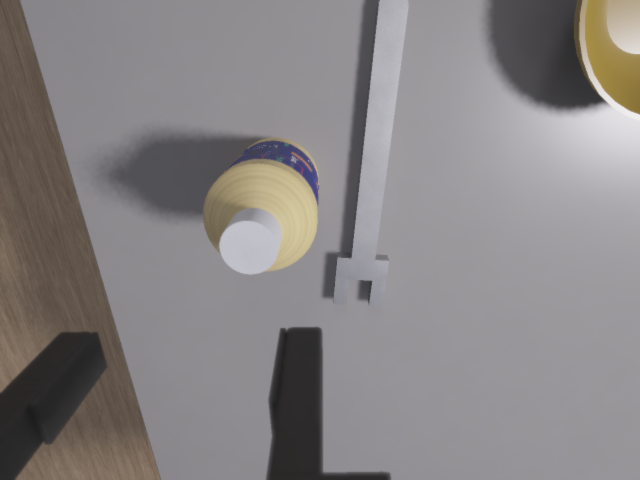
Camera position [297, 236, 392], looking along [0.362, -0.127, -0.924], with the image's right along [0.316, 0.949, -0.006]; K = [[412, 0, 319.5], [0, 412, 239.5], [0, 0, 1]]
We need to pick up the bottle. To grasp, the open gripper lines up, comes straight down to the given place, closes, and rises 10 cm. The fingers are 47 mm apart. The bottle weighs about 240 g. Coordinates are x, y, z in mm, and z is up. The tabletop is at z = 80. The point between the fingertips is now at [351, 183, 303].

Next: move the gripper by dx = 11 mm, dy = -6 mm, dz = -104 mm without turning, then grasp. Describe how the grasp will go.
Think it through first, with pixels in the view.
Open fingertips: [205, 241] and [298, 238]
Their height above the table: 119 mm
Way in: clear.
The fingers overlap it by 12 mm from their tips.
Width at the pads: 27 mm
Once gripped, the pads press on it head-on.
Weight: about 240 g
Center of mass: [268, 200], 0 mm horizontally from the middle of where it's gripped
The pads can hold that.
Answer: It's held firmly, and lifts cleanly.

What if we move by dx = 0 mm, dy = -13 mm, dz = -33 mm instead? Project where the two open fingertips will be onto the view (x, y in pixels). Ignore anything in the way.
[117, 298] and [254, 295]

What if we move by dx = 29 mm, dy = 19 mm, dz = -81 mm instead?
[256, 277] and [357, 275]
